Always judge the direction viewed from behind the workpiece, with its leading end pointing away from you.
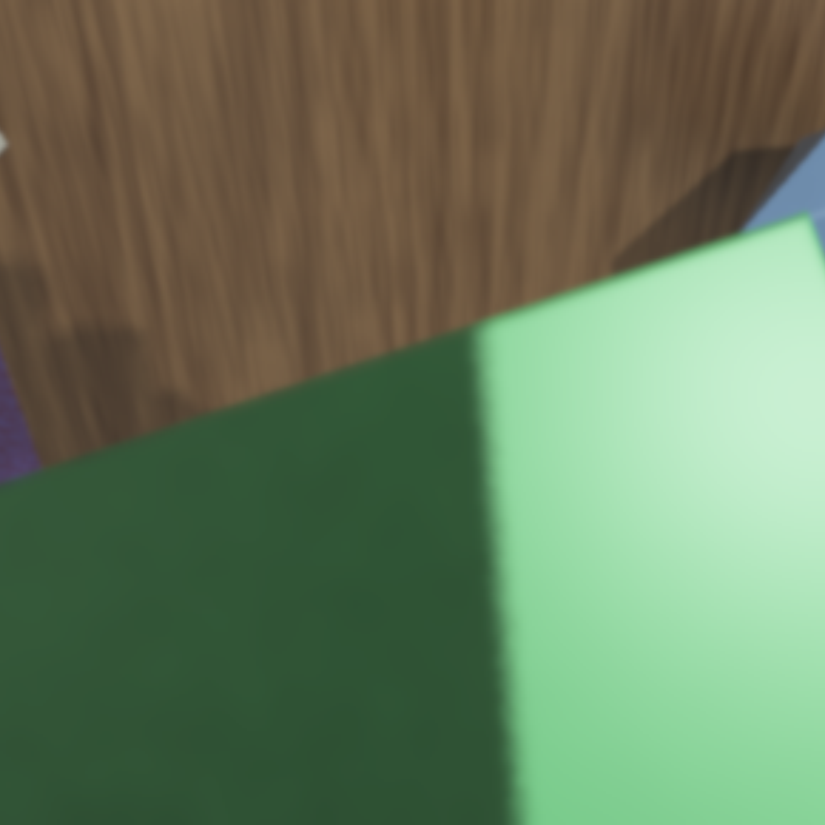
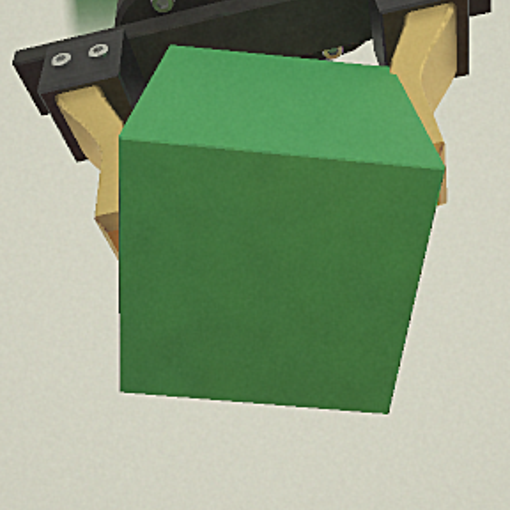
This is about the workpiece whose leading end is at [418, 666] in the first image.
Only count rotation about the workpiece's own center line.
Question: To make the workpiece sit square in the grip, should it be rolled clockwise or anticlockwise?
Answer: Clockwise
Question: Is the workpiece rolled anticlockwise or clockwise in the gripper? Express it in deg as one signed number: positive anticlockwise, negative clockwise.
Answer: +18
